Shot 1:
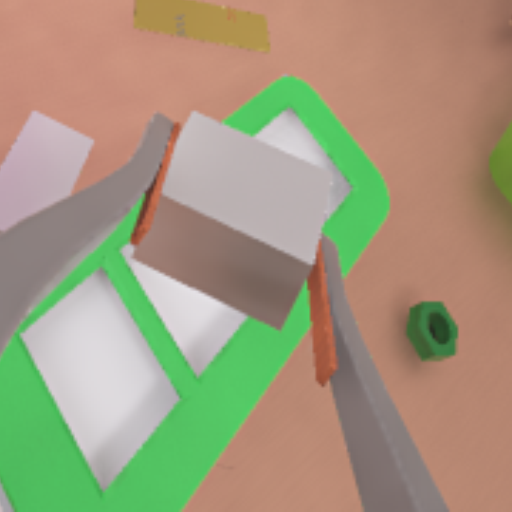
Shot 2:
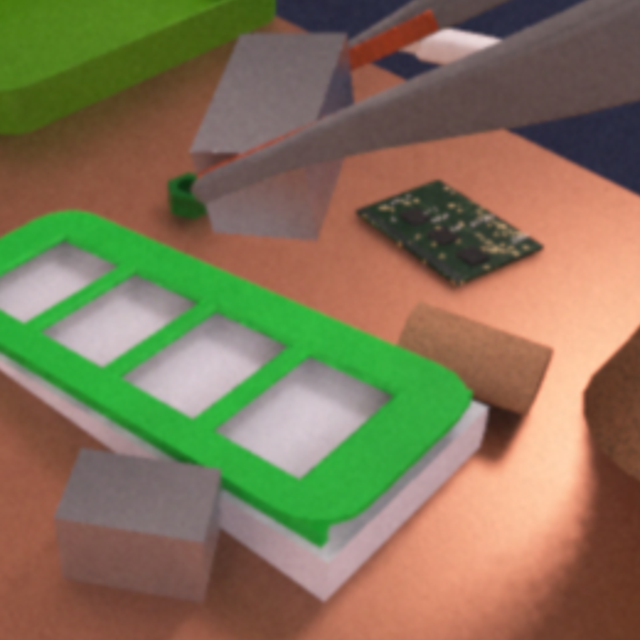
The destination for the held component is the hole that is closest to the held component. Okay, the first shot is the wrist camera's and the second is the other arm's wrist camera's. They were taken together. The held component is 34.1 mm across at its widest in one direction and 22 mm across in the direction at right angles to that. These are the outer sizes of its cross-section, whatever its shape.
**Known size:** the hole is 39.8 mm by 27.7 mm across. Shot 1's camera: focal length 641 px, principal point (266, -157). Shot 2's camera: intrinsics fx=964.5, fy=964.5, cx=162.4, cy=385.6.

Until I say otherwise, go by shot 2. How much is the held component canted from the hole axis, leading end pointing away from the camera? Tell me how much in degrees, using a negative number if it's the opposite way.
16
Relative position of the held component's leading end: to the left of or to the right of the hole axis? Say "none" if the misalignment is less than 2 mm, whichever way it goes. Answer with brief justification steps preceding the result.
Leading end at (286, 176), hole at (305, 408)
Gap along the axis ≈ 65.8 mm
Pushed straight in, it lands at (287, 412)
Its miss has a component of 18.1 px to the left
Scale that way ≈ 3.98 px/mm
Offset = 18.1 / 3.98 = 4.5 mm
Answer: Left
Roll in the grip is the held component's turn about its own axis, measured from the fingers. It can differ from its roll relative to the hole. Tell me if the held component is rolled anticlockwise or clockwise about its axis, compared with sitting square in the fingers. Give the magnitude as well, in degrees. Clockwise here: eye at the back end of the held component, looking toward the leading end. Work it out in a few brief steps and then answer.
Across its leading end, its midline runs from (237, 173) to (338, 179)
Square in the fingers, that would run from (237, 173) to (338, 178)
So it's rolled about 1° clockwise
Answer: Clockwise, 1°
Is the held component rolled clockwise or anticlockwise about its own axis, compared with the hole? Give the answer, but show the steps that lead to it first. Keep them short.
Across its leading end, its midline runs from (237, 173) to (338, 179)
Matched to the hole, that would run from (246, 159) to (329, 193)
So it's rolled about 22° anticlockwise
Answer: Anticlockwise
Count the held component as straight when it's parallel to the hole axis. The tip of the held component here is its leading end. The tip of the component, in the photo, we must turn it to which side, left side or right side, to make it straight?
left
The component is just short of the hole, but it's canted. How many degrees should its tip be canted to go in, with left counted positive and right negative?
+8°
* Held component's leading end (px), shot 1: (222, 246)
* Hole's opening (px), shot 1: (104, 365)
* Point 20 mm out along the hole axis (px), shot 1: (136, 340)
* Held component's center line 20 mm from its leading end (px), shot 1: (244, 188)
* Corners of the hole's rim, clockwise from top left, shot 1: (21, 333), (104, 263), (183, 396), (105, 492)
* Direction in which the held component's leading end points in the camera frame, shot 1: [-0.27, 0.87, 0.41]
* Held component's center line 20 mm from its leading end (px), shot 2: (271, 100)
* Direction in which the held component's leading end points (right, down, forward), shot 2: [0.24, 0.56, 0.79]
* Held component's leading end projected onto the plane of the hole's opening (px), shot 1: (103, 343)
